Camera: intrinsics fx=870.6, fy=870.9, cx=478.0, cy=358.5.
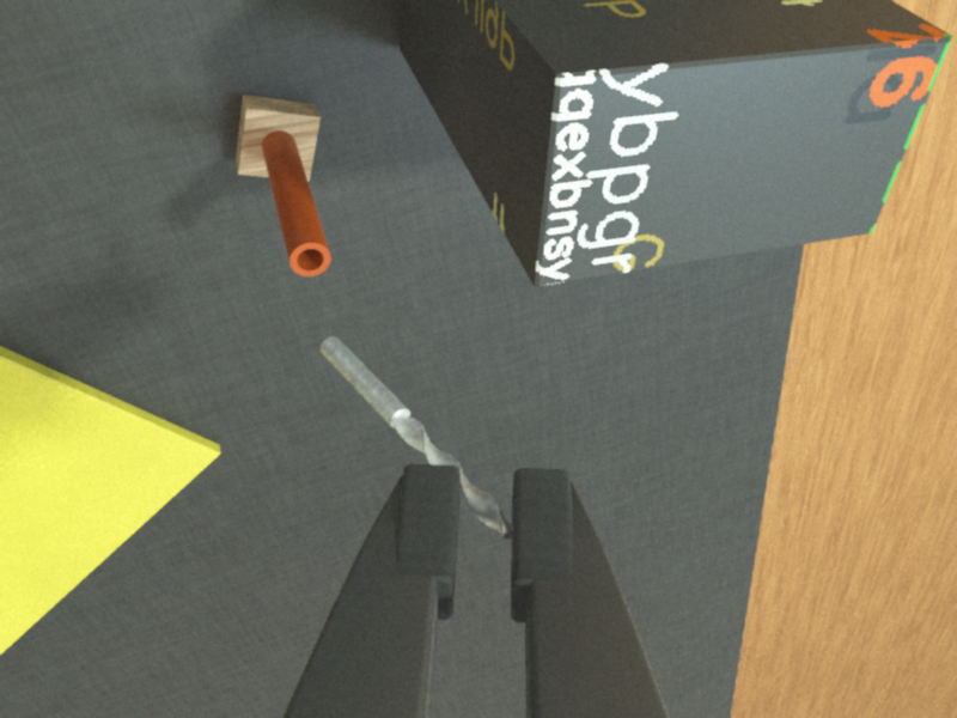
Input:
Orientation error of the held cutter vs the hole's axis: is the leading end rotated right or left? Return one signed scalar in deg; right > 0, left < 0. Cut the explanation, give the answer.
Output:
-20
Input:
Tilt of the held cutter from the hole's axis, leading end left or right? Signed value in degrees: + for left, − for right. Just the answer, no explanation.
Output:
20
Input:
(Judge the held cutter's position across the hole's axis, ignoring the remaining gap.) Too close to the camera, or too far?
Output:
Too close.
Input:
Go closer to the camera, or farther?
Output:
Farther.
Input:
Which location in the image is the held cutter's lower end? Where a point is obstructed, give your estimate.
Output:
(329, 344)
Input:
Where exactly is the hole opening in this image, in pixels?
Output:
(310, 259)
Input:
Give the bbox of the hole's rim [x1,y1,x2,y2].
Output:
[296, 248, 323, 270]
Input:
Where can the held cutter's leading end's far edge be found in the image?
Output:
(331, 352)
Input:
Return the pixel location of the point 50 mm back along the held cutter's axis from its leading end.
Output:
(507, 530)
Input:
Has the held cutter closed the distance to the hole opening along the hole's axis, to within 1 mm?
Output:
no
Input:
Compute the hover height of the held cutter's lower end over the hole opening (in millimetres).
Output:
30 mm
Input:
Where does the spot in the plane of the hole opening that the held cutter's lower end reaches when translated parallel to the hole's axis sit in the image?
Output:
(302, 247)
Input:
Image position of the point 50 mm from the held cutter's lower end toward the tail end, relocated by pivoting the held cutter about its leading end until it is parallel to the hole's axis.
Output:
(392, 581)
